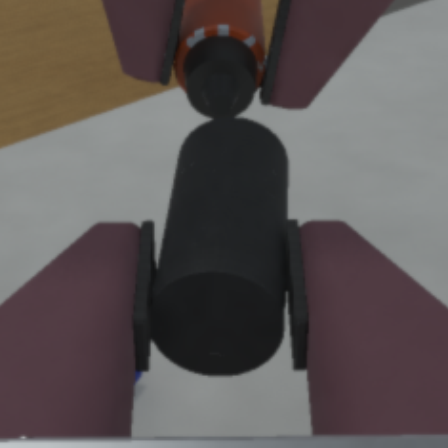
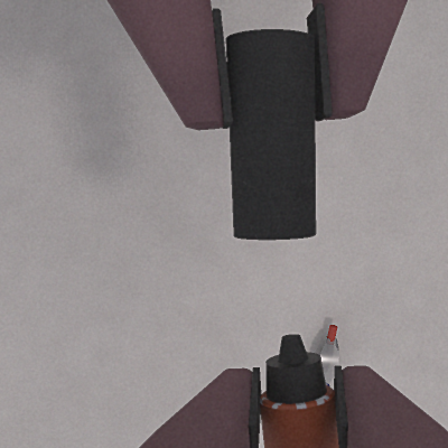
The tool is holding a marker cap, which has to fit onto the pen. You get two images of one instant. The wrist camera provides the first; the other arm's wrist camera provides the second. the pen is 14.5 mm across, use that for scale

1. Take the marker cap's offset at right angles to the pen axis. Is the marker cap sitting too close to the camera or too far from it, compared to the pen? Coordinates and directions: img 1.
Too close
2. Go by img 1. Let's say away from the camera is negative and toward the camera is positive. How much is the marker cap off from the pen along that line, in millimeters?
+3 mm
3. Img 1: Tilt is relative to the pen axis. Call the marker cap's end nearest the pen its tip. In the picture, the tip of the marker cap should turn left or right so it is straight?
left
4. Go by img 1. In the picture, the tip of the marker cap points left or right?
right
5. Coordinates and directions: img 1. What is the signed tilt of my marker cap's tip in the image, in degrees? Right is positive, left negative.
4°
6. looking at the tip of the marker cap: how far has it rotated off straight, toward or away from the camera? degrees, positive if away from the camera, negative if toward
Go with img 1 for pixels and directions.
+2°
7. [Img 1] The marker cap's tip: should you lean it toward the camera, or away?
toward
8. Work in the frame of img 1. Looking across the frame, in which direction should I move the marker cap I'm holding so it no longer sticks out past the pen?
To the left.
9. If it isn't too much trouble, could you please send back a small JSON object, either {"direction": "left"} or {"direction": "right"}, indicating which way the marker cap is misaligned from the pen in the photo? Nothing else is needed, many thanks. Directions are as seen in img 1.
{"direction": "right"}
